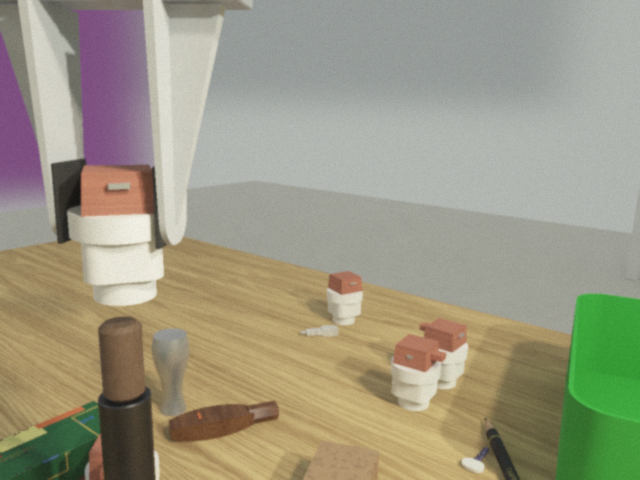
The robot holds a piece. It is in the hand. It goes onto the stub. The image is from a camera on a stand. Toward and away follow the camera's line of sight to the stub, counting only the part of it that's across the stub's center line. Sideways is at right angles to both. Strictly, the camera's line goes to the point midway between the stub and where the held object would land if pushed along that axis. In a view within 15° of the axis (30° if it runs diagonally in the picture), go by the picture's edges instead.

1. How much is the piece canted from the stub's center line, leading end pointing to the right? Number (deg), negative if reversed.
0

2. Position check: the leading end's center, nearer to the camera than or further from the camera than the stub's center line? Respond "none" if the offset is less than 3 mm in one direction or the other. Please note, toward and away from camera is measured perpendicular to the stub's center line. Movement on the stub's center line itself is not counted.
none

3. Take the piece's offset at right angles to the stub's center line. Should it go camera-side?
Yes.

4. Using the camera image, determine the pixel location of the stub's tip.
(119, 322)

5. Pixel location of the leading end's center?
(125, 296)

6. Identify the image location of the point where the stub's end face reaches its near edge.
(120, 328)

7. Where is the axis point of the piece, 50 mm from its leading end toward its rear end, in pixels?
(117, 170)

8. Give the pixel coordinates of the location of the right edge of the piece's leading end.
(156, 293)

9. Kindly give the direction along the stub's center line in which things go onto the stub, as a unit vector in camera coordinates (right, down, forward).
[-0.02, 0.97, 0.24]

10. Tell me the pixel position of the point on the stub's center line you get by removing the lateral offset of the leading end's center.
(118, 298)

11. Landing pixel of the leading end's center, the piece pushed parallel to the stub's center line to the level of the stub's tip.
(127, 319)
